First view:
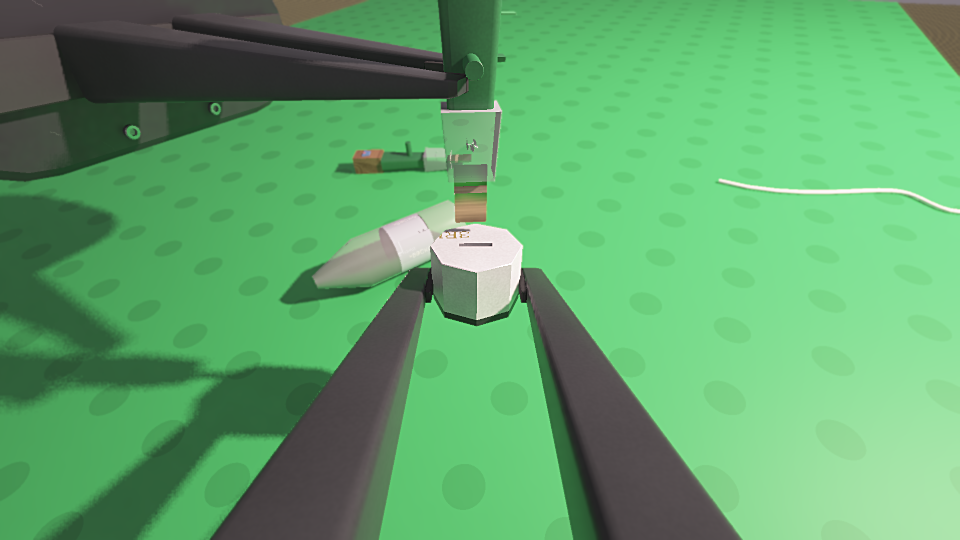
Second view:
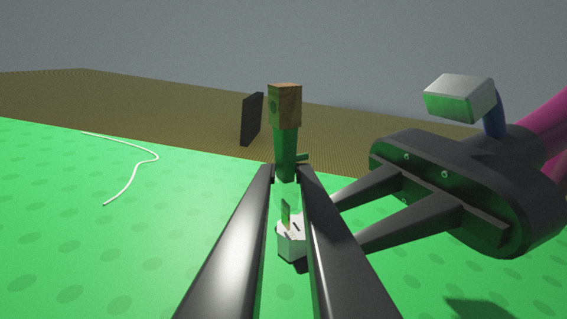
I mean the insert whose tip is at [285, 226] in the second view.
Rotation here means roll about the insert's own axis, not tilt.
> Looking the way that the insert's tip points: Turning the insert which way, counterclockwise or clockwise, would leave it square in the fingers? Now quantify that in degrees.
26.0 deg clockwise
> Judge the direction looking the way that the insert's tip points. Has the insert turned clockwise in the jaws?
No
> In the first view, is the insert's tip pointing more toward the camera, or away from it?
Away
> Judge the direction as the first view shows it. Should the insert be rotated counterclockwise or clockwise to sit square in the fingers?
Clockwise
